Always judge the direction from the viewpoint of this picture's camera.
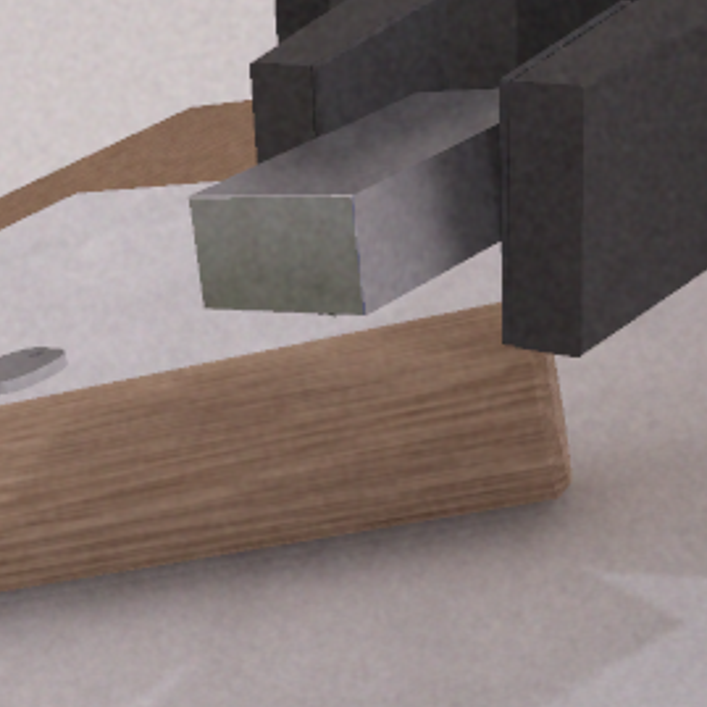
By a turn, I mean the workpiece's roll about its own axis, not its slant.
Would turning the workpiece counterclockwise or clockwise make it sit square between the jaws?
clockwise
